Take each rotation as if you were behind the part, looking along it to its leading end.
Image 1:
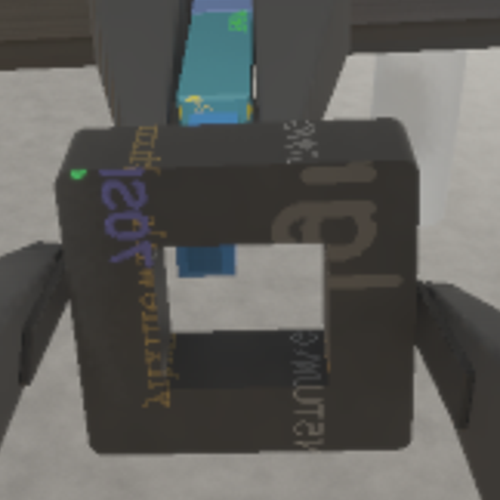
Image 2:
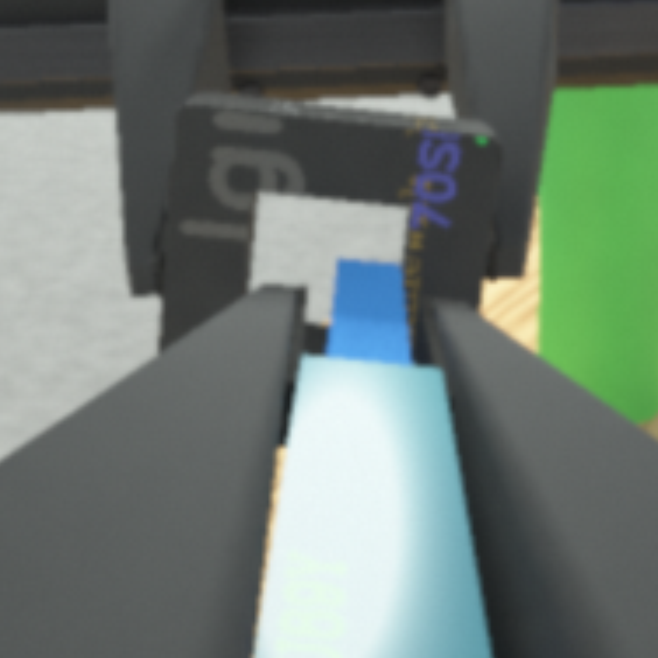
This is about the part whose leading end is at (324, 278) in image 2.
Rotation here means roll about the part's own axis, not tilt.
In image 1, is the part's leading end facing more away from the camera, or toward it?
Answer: away
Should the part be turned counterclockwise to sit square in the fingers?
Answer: no
